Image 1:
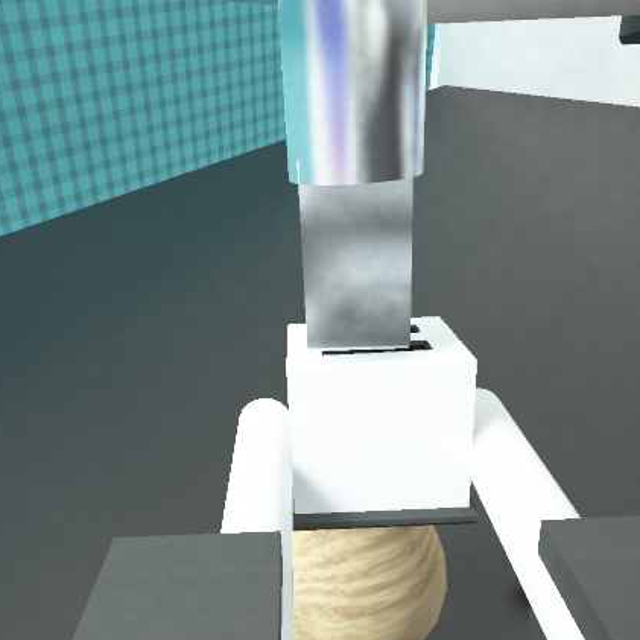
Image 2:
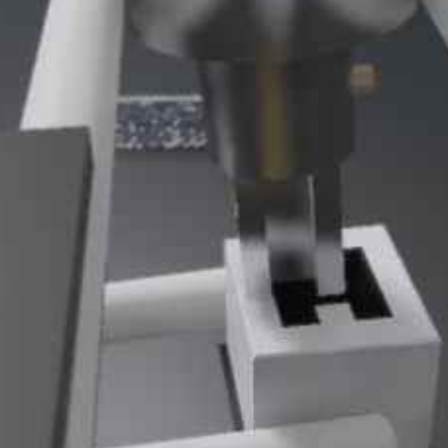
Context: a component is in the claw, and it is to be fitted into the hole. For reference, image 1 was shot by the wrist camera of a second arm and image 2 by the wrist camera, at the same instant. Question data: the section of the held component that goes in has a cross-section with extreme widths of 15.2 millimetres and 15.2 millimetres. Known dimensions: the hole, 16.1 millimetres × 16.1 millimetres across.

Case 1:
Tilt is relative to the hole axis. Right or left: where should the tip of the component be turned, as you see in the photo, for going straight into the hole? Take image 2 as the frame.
left
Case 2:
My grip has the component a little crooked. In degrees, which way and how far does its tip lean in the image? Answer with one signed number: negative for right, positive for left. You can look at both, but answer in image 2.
-4°
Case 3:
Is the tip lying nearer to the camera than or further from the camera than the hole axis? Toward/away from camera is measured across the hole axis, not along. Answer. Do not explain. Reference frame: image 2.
further
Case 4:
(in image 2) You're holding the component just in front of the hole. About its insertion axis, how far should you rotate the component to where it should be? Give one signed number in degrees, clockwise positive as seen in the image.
-5°
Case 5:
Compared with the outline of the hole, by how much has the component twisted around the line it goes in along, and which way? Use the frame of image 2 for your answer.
Clockwise, 5°.
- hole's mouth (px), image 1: (371, 338)
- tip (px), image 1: (358, 334)
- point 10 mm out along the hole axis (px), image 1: (371, 277)
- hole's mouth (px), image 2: (324, 284)
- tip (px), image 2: (289, 266)
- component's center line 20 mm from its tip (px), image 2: (281, 163)
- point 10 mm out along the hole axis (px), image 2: (326, 234)
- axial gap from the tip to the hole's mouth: 2 mm
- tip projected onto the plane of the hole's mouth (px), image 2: (289, 277)
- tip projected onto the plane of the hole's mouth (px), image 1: (358, 347)
